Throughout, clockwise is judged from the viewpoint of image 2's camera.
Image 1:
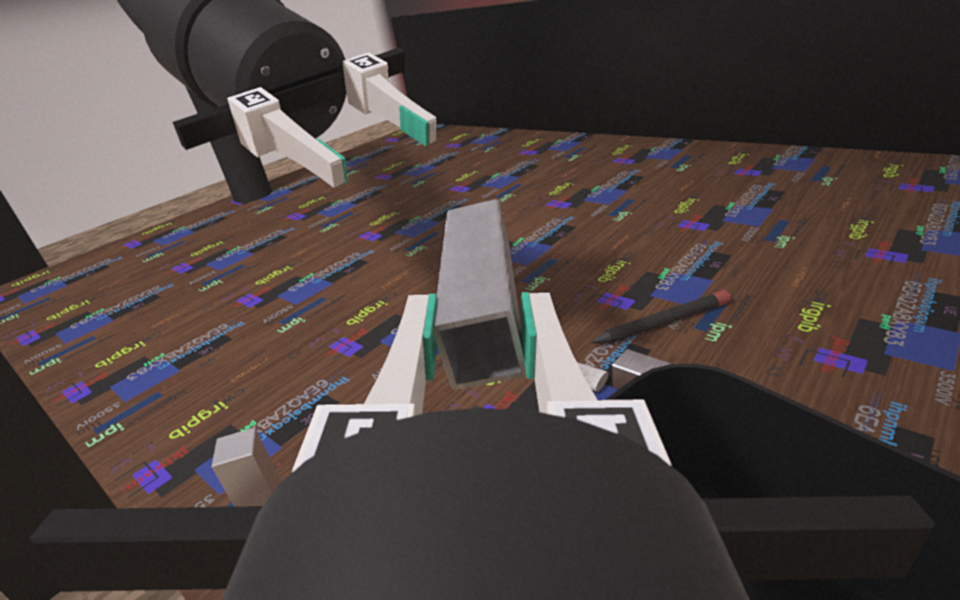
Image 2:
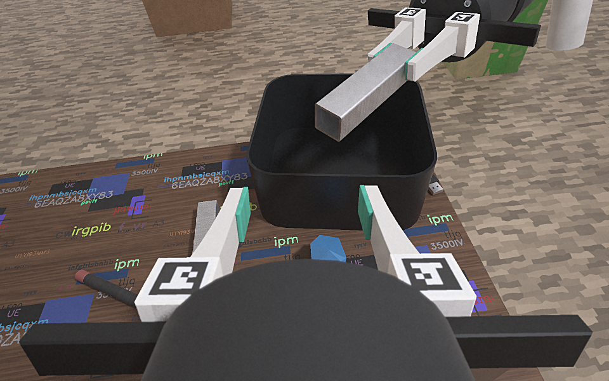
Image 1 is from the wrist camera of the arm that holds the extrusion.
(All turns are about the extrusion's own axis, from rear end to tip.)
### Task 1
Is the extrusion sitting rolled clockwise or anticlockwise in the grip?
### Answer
Clockwise
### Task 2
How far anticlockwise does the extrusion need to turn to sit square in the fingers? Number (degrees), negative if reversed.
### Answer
13
